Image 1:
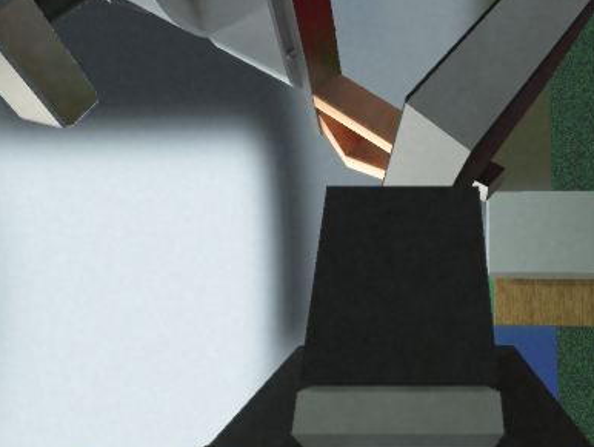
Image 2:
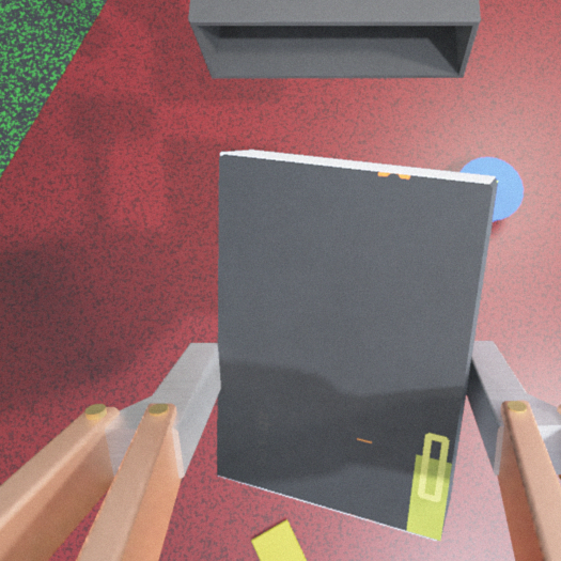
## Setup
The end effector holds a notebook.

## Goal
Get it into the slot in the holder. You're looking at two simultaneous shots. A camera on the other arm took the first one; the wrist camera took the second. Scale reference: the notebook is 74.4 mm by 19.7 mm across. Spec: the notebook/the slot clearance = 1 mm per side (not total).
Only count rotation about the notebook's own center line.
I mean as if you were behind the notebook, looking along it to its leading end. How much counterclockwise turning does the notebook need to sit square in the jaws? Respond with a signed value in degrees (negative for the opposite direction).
-18.3
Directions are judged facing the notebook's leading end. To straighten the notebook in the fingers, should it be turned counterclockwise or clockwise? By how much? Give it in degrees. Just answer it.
counterclockwise, 18.3 degrees
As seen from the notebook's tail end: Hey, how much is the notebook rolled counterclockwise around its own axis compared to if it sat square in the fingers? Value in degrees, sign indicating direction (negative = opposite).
18.3
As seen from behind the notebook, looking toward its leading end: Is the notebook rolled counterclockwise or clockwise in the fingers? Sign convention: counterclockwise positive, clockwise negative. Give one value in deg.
18.3
